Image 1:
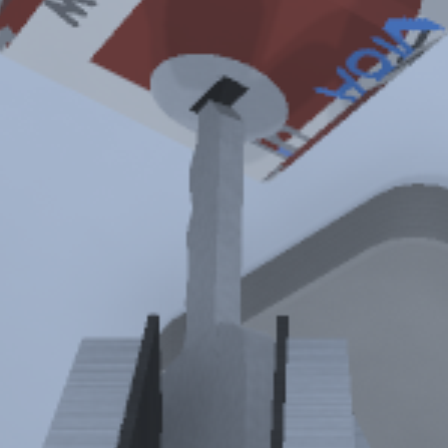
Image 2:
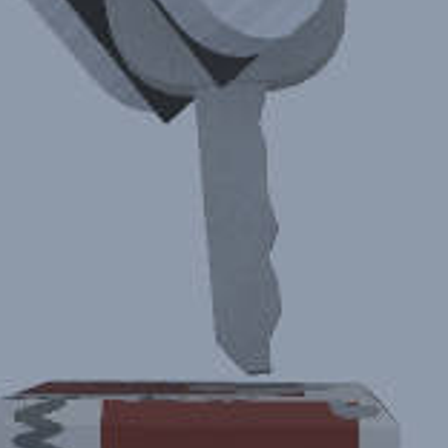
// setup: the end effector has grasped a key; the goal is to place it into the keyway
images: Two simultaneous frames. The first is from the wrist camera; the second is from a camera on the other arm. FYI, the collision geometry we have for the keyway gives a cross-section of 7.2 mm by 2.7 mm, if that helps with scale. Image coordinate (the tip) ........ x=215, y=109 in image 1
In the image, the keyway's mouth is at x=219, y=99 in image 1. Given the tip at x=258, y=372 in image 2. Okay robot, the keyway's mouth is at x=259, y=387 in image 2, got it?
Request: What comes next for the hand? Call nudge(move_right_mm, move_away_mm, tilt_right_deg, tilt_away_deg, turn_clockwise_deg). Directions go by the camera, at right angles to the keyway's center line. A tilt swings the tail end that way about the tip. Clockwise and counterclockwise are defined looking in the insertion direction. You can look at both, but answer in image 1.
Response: nudge(0.0, 0.1, -11, 2, 0)
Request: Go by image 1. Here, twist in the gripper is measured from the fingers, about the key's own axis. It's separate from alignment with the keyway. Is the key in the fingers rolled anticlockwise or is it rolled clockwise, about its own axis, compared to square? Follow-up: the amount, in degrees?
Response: 30 deg clockwise
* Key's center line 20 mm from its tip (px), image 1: x=209, y=302
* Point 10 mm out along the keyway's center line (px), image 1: x=194, y=189
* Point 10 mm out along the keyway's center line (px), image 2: x=259, y=270
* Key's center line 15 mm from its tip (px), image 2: x=243, y=199
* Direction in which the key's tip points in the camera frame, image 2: [0.08, 1.00, 0.02]
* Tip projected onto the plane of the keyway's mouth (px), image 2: x=258, y=387
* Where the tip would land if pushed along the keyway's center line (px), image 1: x=219, y=98
